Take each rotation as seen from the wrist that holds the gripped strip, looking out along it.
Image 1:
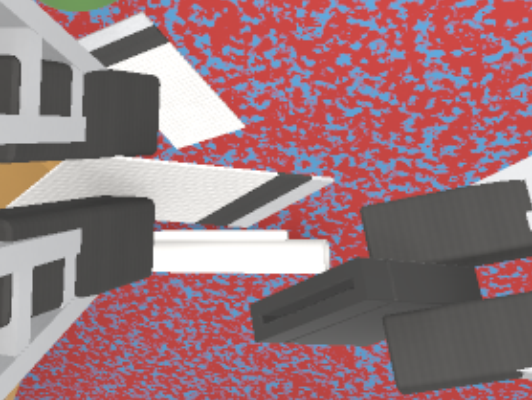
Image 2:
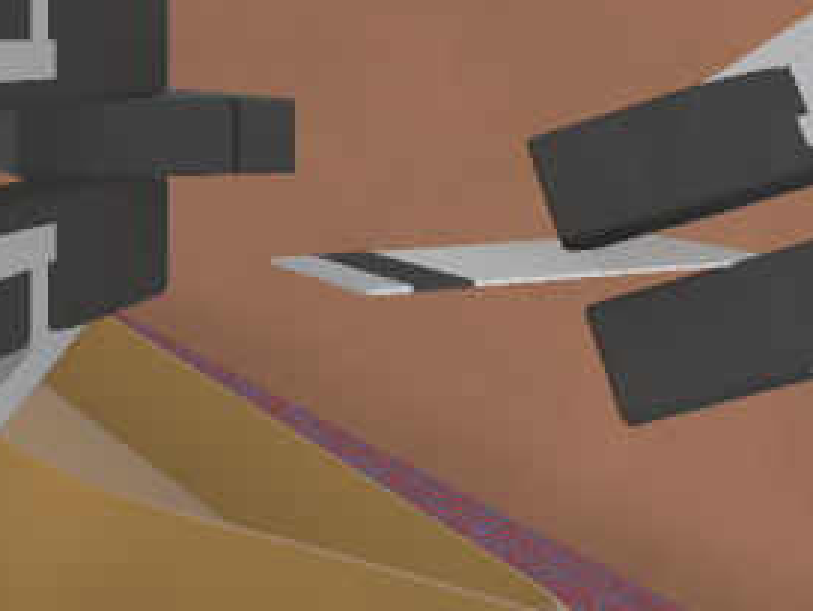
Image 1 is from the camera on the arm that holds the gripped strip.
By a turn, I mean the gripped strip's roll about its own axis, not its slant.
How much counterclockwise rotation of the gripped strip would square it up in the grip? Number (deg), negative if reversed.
-25
